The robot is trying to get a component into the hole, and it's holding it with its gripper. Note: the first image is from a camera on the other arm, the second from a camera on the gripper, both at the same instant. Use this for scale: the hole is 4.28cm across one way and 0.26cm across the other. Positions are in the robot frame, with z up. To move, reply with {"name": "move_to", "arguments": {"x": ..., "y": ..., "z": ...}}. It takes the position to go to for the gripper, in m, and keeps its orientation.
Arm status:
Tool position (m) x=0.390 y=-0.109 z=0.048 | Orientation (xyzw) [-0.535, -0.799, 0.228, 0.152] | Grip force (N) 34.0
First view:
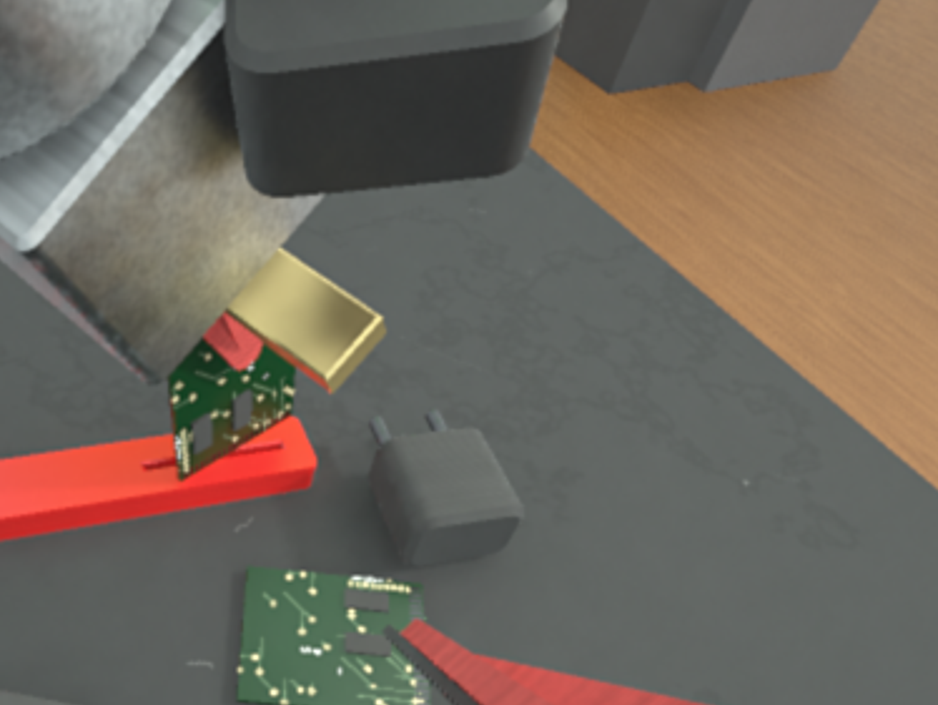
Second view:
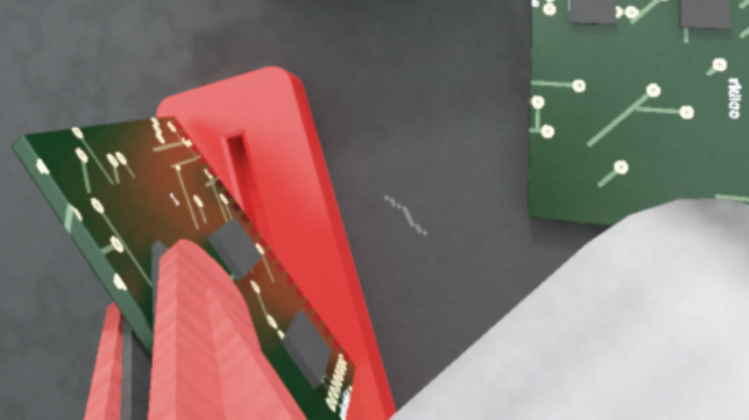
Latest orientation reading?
[-0.535, -0.799, 0.228, 0.152]
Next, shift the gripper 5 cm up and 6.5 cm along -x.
{"name": "move_to", "arguments": {"x": 0.325, "y": -0.109, "z": 0.098}}
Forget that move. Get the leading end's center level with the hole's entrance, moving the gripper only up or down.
{"name": "move_to", "arguments": {"x": 0.390, "y": -0.109, "z": 0.046}}
